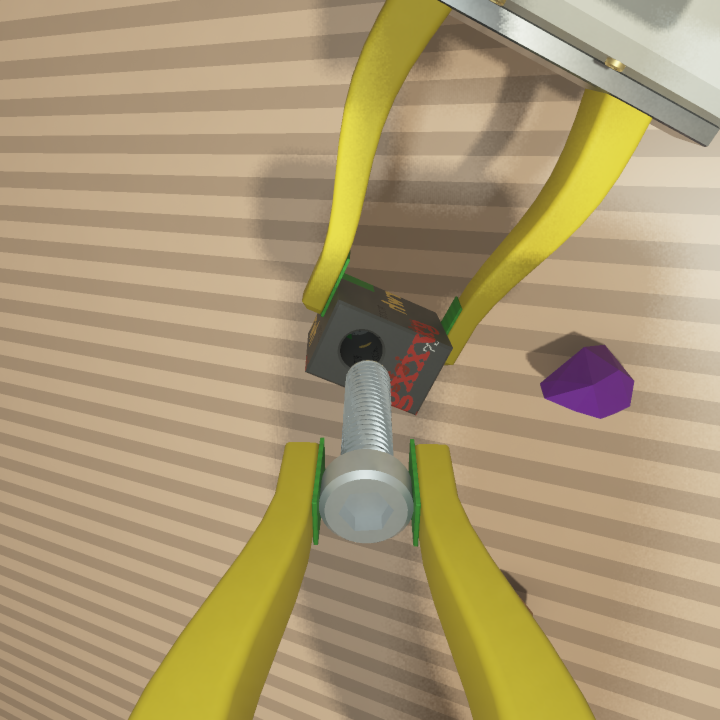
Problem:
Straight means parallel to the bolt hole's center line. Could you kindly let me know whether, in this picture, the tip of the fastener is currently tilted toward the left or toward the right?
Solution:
The tip is tilted toward the right.

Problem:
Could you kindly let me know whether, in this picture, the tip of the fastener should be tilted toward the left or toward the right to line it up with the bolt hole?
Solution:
The tip should be tilted toward the left.

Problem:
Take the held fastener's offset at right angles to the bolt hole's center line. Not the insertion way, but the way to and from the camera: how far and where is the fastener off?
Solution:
2 mm too close to the camera

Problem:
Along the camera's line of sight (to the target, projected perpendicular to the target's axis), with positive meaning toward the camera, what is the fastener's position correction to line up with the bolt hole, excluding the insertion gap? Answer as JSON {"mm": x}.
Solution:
{"mm": -2}

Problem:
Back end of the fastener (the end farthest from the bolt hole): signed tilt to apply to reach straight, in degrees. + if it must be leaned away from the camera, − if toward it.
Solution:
-4°

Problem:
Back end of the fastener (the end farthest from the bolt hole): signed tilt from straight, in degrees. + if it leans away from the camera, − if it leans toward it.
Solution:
4°

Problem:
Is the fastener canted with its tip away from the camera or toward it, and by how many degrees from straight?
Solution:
Tip toward the camera, 4°

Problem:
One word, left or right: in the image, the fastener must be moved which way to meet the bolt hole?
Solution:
left

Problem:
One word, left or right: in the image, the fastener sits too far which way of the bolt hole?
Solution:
right
